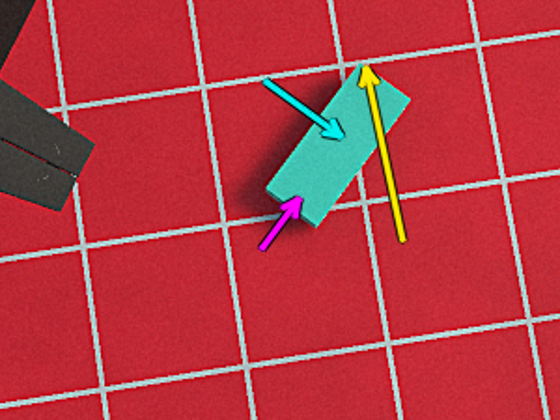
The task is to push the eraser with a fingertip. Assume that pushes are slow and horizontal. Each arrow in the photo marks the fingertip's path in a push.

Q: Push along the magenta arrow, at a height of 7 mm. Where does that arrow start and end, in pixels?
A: From [262, 248] to [298, 199]

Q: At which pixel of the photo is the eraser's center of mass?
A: [337, 147]

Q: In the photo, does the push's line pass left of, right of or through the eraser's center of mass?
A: Through it

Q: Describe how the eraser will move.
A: It slides along with almost no turn.
